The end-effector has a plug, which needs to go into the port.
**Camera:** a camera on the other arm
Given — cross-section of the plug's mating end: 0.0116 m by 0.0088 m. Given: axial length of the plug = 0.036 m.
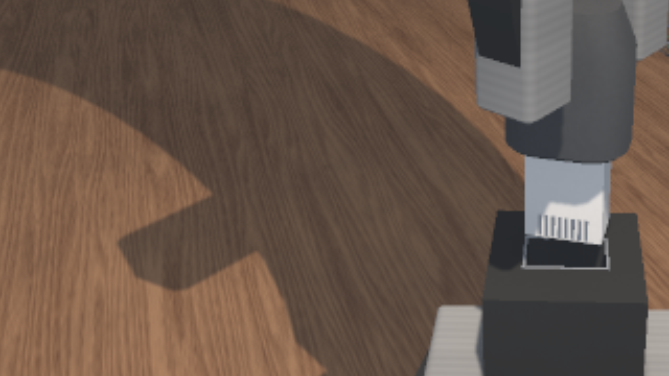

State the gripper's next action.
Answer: Twist the plug 12 deg anticlockwise, as seen from its tail end. Then push it straight in.
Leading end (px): (567, 228)
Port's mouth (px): (566, 252)
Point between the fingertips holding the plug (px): (580, 73)
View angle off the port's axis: 54 deg
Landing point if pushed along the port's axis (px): (566, 252)
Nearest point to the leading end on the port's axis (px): (566, 228)
